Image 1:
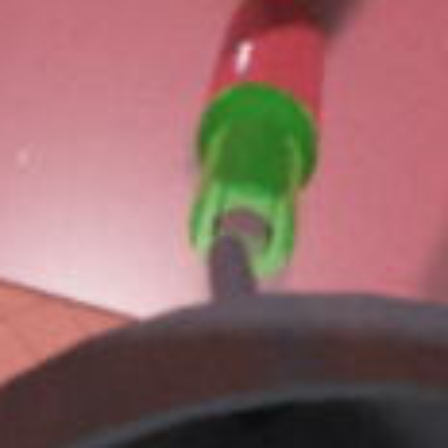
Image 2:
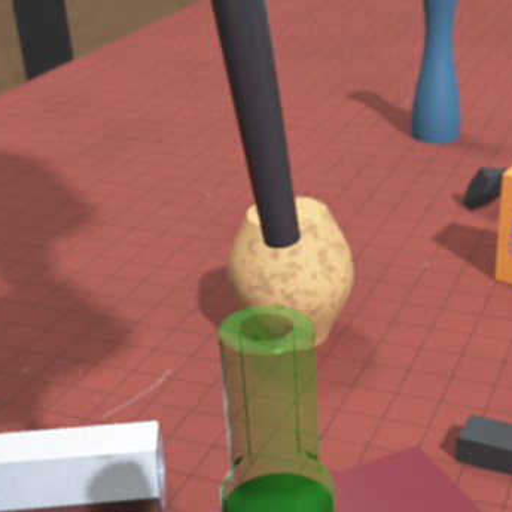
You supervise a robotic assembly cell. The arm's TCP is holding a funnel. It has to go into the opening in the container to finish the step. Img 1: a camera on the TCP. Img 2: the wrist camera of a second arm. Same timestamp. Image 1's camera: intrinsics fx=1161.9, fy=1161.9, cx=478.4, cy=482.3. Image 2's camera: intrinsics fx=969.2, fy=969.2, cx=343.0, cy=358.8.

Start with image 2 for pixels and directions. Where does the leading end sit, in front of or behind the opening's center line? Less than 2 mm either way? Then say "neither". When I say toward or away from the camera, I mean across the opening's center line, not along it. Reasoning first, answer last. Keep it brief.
Image 2: leading end at [282, 238], opening at [266, 327]
Image 1: leading end at [228, 255], opening at [242, 235]
Let g be the gap along the axis, d the offset away from image 2's camera, and s the offset to the right in image 2
s ≈ 2.8 mm
In image 2 it looks 11.2 mm out along the axis: 0.87 g + 0.5 d - 0.01 s = 11.2
In image 1 it looks 2.6 mm out along the axis: 0.42 g + 0.8 d - 0.42 s = 2.6
Solving: g = 14.6 mm, d = -2.9 mm
=> in front
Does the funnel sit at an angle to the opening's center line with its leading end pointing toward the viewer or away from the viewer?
away
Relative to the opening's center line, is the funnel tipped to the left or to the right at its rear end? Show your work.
Leading end at [282, 238]
20 mm back along its center line: [254, 90]
If it were straight, that would be at [273, 82]
The difference has a component of 19.3 px to the left
At about 8.65 px/mm, that's 19.3 / 8.65 = 2.2 mm
Its rear end leans asin(2.2 / 20) = 6° that way, so its leading end points to the right
=> left
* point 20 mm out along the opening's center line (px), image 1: [228, 310]
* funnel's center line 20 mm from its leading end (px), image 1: [243, 339]
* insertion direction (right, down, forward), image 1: [-0.09, -0.59, 0.80]
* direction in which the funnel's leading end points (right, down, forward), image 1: [-0.24, -0.57, 0.78]
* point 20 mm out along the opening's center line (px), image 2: [256, 191]
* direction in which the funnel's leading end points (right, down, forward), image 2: [0.12, 0.77, 0.63]
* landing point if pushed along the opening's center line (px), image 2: [287, 337]
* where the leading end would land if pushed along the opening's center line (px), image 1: [238, 203]
